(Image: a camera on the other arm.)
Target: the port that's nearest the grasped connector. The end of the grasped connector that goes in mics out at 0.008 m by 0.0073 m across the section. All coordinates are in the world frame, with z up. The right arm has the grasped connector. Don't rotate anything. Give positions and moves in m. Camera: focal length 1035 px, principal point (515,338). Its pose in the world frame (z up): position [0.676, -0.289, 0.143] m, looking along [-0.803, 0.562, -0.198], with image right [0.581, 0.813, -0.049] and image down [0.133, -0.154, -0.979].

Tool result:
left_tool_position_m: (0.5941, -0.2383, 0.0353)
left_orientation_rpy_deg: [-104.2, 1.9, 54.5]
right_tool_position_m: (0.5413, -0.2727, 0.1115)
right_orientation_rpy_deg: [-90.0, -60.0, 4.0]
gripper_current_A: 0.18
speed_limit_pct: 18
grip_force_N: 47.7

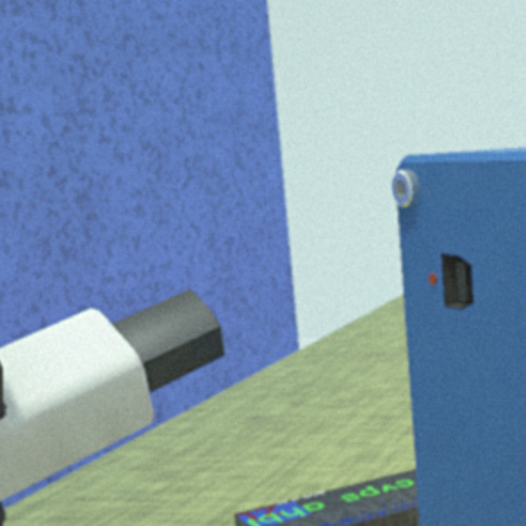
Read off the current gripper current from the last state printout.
0.18 A
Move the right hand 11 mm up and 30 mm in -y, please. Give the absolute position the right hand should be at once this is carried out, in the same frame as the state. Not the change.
(0.5413, -0.3027, 0.1225)
